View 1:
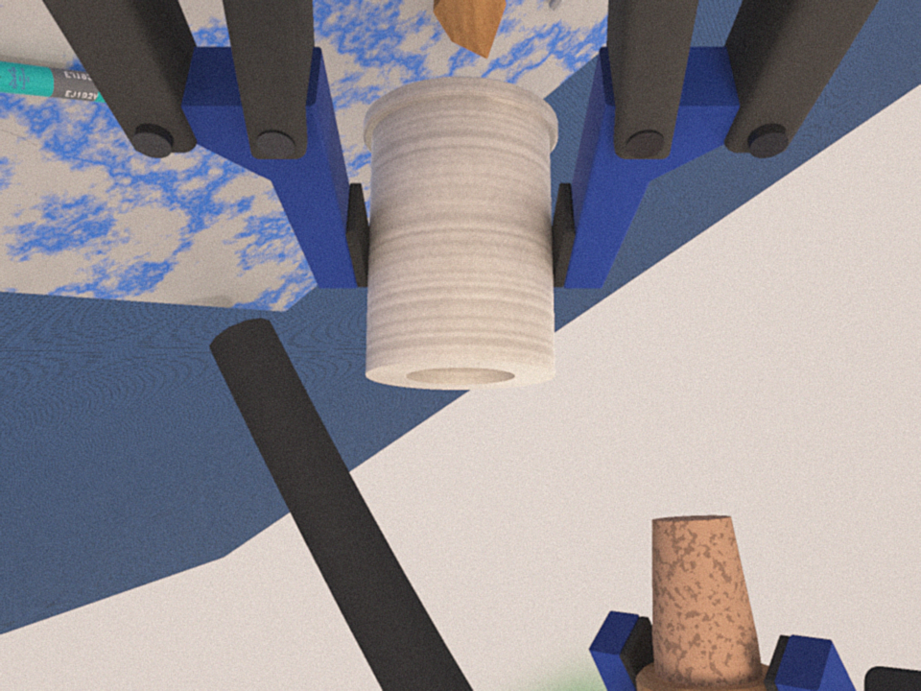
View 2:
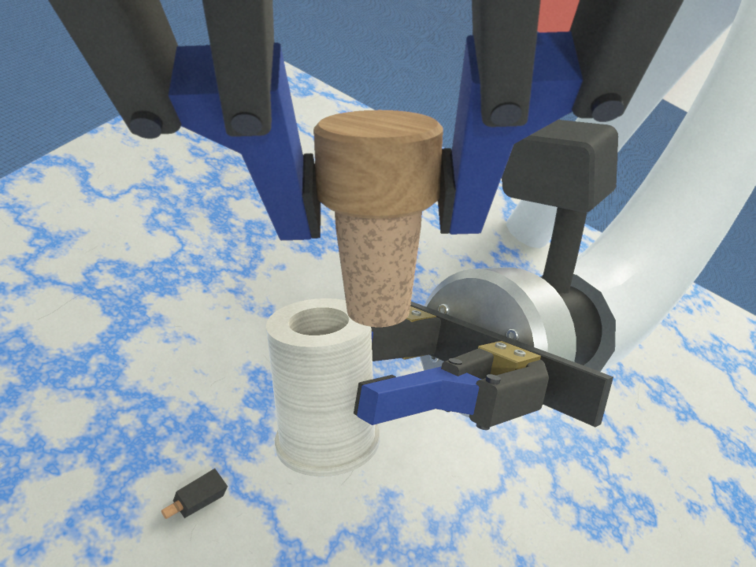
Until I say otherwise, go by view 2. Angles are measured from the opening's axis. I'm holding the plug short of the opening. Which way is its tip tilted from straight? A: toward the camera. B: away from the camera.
B
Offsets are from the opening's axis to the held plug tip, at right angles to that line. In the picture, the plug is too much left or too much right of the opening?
Too much right
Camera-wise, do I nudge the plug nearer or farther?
farther
